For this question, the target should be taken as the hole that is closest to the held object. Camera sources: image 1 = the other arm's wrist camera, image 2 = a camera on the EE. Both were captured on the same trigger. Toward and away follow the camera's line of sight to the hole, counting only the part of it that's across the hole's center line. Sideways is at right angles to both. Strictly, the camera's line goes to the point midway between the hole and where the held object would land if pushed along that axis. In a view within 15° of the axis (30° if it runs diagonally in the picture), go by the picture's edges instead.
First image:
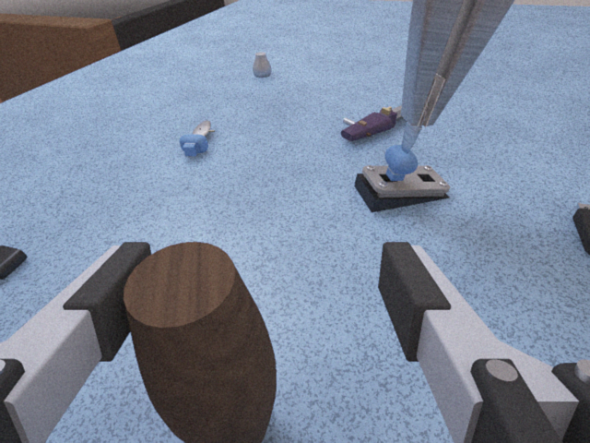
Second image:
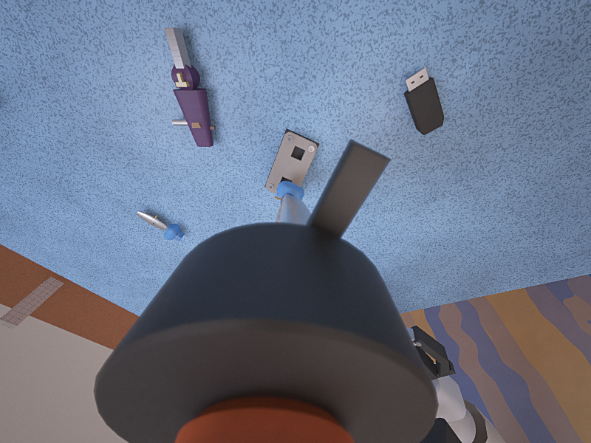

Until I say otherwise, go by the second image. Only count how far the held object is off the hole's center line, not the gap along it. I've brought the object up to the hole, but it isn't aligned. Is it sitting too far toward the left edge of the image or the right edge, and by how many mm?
The right edge, 6 mm
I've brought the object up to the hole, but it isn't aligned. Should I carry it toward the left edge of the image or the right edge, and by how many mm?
The left edge, 6 mm
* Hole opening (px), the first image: (388, 177)
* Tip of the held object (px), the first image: (394, 177)
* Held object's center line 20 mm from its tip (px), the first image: (404, 151)
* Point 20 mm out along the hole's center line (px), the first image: (397, 153)
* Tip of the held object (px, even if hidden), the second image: (291, 187)
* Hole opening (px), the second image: (285, 183)
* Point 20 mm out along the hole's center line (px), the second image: (284, 190)
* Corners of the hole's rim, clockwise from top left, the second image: (282, 176), (292, 180), (288, 189), (278, 185)
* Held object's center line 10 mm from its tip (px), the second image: (290, 190)
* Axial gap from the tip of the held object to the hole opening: 4 mm
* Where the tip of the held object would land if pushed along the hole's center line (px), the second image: (291, 185)
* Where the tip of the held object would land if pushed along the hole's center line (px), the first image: (392, 182)
